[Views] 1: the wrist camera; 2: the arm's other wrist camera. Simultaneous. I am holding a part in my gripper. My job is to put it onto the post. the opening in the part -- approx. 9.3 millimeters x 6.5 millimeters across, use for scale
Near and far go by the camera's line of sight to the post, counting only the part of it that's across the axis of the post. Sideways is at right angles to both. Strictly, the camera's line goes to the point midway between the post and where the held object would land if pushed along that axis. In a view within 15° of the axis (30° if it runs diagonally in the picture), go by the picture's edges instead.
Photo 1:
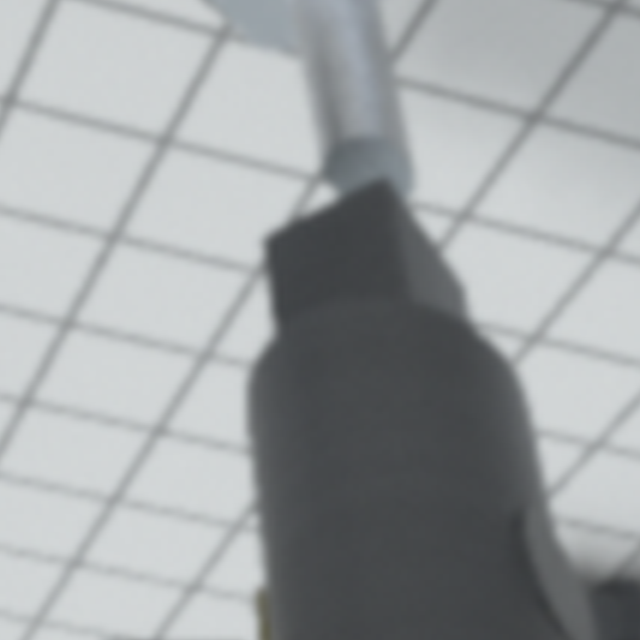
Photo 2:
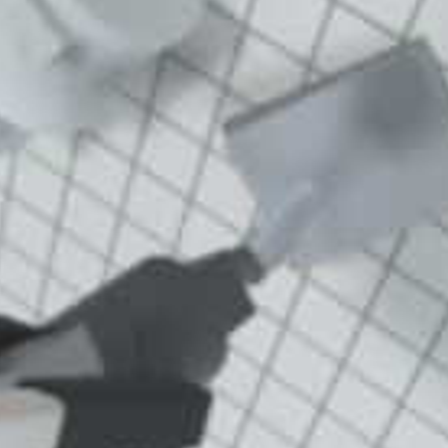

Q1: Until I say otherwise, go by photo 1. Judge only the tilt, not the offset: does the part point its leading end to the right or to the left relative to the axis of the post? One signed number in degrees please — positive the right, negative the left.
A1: +1

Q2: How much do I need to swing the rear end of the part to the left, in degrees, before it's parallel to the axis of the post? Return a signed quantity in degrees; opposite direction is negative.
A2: -1

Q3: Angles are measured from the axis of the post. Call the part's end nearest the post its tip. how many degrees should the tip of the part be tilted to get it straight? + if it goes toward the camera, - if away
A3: +6°

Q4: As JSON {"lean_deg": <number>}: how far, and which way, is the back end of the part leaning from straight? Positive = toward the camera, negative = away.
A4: {"lean_deg": 6}

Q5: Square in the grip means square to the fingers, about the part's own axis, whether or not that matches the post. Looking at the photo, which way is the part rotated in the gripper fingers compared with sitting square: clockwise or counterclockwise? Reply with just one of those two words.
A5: counterclockwise

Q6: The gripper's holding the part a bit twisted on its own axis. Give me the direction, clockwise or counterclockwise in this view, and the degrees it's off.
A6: Counterclockwise, 32°
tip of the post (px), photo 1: [369, 174]
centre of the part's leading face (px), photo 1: [363, 261]
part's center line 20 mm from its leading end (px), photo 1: [395, 459]
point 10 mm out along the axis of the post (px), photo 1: [389, 274]
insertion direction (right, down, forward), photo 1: [-0.09, -0.84, 0.53]
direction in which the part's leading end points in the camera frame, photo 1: [-0.05, -0.79, 0.61]
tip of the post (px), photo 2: [246, 266]
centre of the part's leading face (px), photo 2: [221, 287]
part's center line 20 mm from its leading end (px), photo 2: [166, 328]
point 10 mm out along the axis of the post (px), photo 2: [223, 290]
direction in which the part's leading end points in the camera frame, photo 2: [0.46, -0.37, 0.81]
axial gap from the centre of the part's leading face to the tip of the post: 0.0078 m
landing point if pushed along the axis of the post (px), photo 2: [239, 268]
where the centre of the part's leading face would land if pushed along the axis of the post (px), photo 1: [348, 184]

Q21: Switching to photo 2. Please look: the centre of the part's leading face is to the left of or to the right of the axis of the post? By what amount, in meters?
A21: 0.0007 m left
